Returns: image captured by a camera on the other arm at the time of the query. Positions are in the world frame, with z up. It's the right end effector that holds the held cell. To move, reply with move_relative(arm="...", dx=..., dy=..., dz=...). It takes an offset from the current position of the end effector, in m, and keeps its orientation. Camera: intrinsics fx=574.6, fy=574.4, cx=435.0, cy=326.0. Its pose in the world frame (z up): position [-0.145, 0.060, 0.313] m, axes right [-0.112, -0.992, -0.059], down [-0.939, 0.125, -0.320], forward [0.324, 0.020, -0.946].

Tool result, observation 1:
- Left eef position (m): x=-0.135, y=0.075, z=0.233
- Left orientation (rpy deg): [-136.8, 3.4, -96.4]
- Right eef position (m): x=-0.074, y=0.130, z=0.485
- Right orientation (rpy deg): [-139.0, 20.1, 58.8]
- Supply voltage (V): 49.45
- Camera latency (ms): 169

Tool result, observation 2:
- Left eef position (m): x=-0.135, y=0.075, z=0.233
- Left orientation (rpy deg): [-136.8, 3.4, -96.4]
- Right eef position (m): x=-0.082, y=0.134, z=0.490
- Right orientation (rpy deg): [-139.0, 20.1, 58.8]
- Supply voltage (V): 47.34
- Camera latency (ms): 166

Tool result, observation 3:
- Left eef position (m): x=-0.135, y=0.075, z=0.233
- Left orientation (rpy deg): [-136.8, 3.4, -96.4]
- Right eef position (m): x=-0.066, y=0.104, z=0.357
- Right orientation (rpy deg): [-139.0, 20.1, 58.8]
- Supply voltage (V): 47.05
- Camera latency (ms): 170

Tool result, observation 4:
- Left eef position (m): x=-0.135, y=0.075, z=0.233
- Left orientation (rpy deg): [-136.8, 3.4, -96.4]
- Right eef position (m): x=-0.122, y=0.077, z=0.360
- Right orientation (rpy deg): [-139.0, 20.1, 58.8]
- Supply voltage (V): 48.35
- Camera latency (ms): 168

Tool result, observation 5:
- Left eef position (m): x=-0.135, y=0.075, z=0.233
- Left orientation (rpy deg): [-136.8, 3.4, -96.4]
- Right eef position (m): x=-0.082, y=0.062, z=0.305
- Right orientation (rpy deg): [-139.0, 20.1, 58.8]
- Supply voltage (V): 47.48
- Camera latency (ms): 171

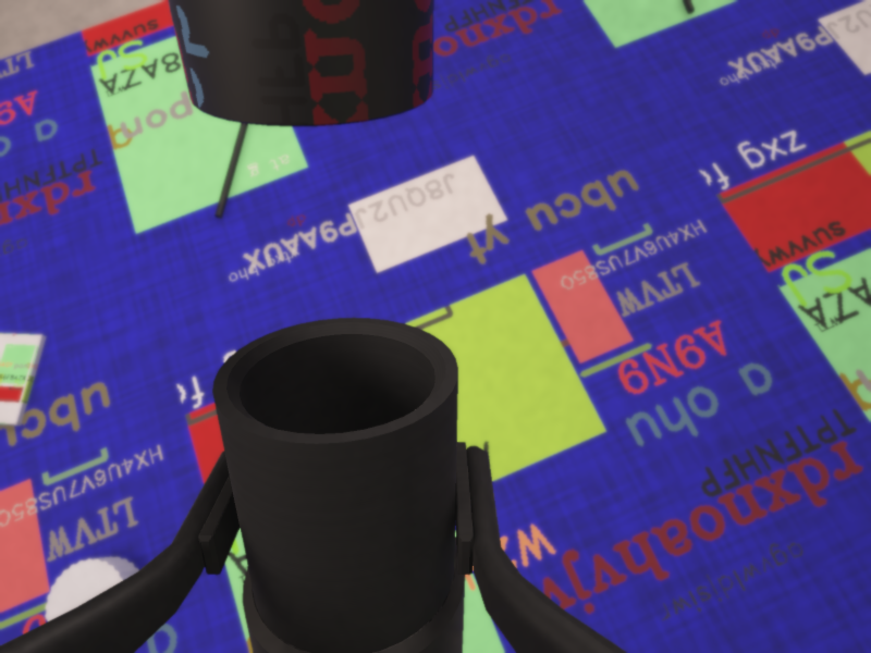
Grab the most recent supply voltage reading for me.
47.48 V
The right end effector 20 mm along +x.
move_relative(arm="right", dx=0.020, dy=0.000, dz=0.000)
